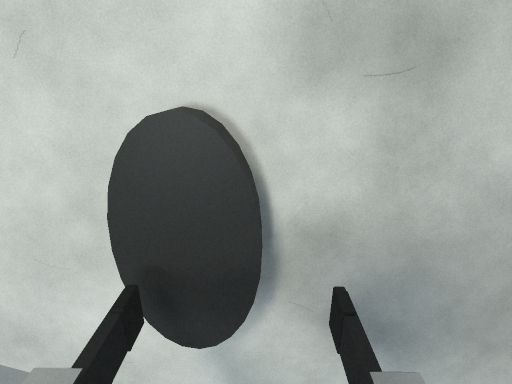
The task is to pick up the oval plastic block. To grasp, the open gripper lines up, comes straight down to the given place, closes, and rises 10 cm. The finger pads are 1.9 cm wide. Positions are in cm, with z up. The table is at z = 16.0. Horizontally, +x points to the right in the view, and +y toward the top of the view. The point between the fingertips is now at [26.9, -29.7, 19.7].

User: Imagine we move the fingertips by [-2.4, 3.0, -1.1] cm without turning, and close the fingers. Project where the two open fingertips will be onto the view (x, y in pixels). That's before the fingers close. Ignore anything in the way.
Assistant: [91, 234] and [279, 236]

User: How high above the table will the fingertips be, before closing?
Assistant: 2.6 cm

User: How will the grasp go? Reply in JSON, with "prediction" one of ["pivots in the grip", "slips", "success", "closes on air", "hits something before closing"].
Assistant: {"prediction": "closes on air"}
